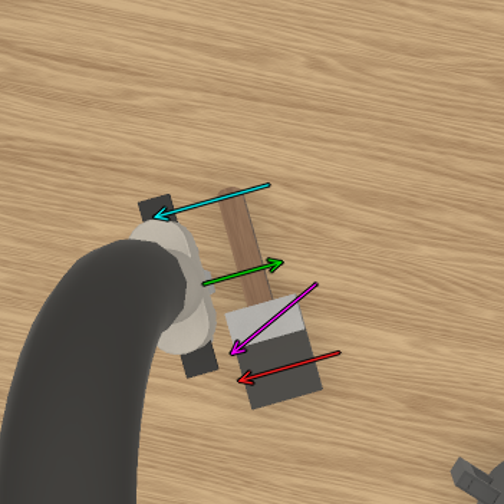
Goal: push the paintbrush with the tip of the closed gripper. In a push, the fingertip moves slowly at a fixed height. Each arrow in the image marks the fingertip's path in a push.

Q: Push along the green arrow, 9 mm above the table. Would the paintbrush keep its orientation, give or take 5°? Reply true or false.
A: false
